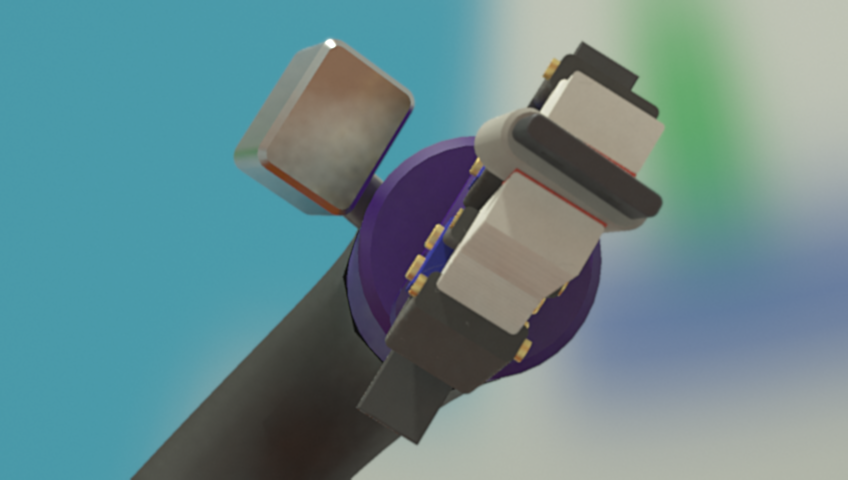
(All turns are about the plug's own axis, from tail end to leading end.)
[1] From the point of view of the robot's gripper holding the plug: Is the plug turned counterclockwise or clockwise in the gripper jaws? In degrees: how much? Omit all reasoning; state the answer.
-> clockwise, 0.5 degrees
